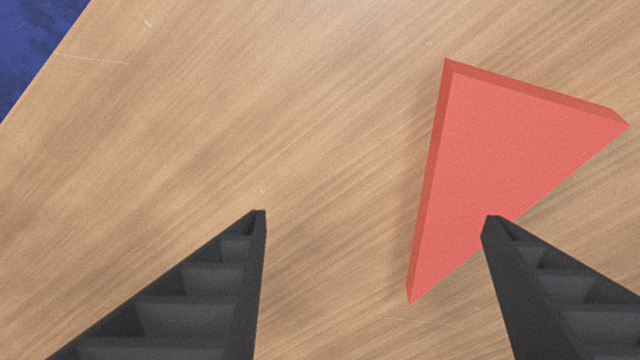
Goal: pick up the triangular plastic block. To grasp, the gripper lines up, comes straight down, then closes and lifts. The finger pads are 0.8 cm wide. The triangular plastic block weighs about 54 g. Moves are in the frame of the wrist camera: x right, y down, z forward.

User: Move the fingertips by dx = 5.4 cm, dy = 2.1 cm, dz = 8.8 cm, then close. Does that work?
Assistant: Yes
